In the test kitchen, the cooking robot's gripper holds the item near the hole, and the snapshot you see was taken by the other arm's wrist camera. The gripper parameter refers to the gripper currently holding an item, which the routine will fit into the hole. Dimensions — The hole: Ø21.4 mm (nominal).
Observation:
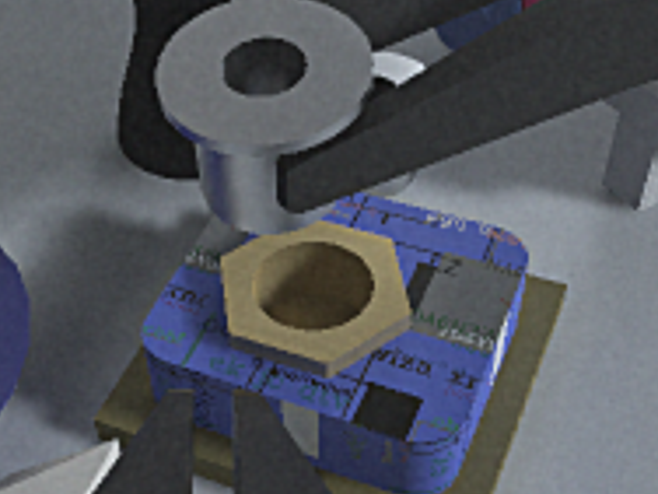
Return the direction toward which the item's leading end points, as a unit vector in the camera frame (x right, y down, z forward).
[0.12, 0.58, 0.81]
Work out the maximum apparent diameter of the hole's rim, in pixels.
122
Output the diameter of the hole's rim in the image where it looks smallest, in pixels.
89
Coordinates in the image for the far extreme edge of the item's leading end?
[271, 127]
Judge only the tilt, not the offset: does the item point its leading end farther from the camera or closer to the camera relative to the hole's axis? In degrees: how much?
5.7° farther
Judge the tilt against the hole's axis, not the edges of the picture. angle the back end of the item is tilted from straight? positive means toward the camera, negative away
+5.7°
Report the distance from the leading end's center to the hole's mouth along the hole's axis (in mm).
35.0
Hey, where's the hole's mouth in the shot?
[312, 284]
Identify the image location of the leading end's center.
[273, 178]
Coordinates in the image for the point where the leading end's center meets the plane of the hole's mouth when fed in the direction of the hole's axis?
[280, 333]
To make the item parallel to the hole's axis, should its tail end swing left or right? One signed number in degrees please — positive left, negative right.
-1.2
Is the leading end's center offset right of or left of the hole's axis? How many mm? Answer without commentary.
5.7 mm left
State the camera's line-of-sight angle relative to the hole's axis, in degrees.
42.7
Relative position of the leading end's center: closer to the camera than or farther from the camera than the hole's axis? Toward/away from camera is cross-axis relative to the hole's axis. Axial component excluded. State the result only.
closer
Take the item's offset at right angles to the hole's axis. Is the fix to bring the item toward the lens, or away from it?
Away from the lens, 11.0 mm.
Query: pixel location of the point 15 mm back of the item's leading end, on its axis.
[266, 104]
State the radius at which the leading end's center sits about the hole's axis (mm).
12.4
